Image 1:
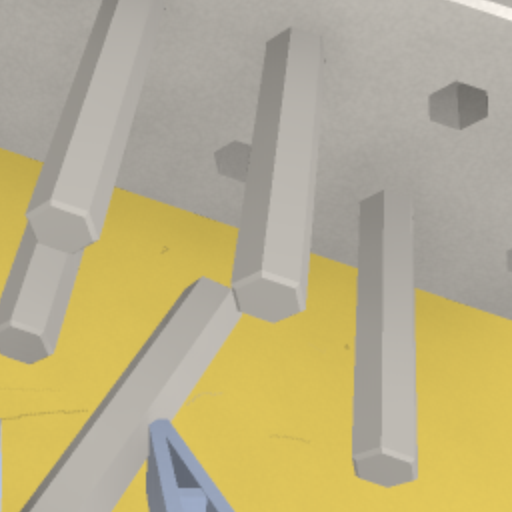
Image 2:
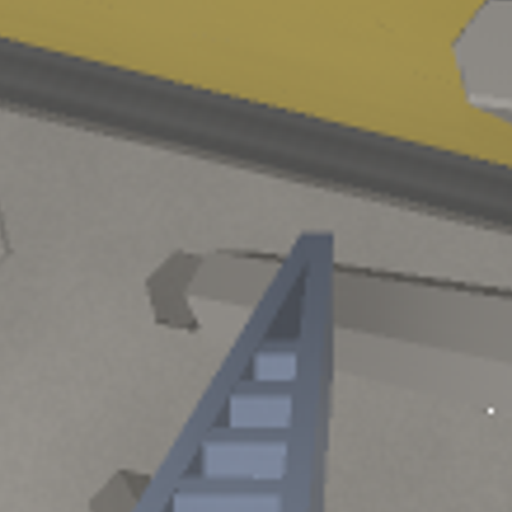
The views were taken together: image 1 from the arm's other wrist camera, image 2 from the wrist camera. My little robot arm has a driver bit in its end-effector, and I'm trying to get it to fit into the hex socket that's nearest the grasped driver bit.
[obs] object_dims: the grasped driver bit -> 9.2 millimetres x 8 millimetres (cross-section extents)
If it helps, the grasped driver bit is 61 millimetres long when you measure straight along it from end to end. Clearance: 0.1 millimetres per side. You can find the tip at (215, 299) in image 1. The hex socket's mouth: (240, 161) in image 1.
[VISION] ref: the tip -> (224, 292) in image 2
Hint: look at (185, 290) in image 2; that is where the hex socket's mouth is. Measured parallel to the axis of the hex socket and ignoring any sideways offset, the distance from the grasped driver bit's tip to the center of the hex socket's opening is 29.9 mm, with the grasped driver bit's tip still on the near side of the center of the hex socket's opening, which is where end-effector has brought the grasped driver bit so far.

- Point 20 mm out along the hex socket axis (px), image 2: (207, 297)
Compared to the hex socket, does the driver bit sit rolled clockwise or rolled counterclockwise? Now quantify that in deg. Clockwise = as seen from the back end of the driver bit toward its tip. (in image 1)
12.6 degrees counterclockwise
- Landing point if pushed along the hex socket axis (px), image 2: (189, 283)
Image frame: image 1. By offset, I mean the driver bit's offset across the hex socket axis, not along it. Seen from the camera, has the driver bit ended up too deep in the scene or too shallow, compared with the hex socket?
Too deep
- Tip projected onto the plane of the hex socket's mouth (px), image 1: (236, 164)
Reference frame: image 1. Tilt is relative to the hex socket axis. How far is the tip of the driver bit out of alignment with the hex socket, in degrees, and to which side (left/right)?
18.8 degrees, right
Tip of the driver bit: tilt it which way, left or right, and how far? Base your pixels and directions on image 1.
18.8° to the left
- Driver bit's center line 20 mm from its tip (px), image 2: (326, 313)
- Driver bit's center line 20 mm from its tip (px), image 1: (151, 390)
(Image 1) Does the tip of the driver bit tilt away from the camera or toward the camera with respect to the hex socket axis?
Away
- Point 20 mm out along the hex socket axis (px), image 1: (226, 247)
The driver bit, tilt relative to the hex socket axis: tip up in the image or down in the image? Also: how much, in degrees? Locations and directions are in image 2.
3.4 degrees up
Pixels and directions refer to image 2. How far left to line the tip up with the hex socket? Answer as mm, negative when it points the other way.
0.5
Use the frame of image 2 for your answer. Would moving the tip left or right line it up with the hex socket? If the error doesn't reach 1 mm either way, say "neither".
neither
